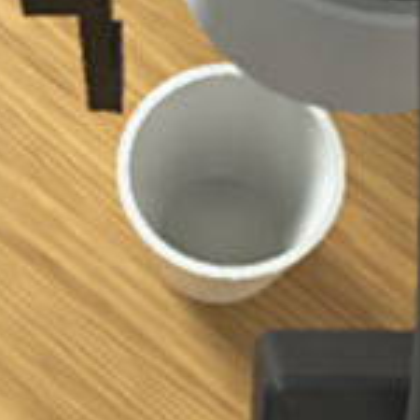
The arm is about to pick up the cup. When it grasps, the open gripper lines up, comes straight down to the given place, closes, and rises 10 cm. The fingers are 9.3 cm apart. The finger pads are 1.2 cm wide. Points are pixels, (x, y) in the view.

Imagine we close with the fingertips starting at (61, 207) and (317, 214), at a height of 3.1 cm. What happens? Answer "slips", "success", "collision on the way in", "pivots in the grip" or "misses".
collision on the way in
